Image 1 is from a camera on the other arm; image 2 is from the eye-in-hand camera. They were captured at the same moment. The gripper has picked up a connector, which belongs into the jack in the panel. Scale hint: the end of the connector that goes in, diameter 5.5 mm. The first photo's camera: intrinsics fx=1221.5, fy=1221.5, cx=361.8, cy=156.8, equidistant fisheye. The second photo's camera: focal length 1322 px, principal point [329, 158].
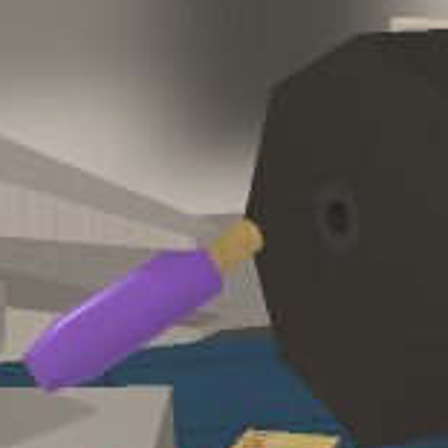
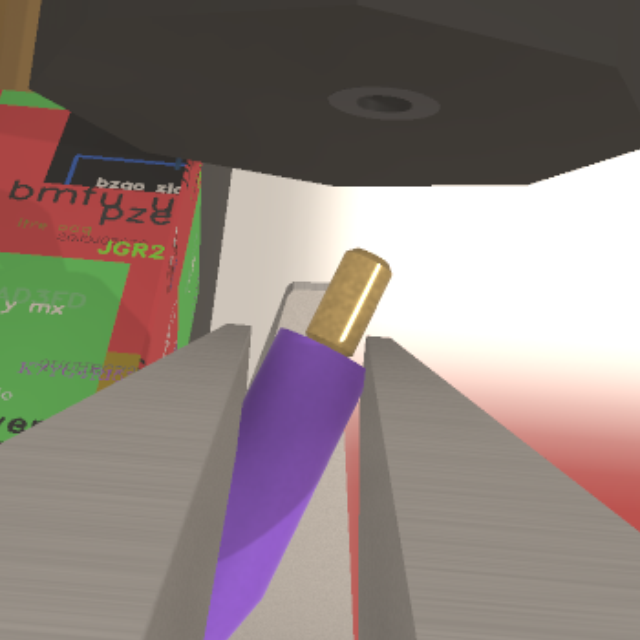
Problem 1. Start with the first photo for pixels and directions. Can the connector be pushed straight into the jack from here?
No. Swing the connector's back end 21.1° toward the top of the picture and 5.1° toward the viewer, pivoting on its tip. Then slide it straight in.
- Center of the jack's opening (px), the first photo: [337, 218]
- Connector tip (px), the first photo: [254, 232]
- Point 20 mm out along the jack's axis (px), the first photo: [237, 234]
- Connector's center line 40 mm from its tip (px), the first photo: [49, 364]
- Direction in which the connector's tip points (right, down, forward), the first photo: [0.72, -0.46, 0.52]
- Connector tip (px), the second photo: [372, 256]
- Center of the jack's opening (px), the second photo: [384, 103]
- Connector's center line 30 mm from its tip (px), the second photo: [240, 522]
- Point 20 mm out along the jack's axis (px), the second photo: [369, 287]
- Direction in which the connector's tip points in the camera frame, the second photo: [0.45, -0.87, 0.22]
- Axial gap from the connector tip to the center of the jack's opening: 16.7 mm
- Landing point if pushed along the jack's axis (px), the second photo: [384, 104]
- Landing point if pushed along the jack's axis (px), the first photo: [337, 218]
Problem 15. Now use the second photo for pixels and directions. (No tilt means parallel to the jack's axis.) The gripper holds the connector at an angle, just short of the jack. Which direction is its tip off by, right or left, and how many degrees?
Right, 21.6 degrees
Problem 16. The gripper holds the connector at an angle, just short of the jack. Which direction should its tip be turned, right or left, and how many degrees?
Left, 21.6 degrees
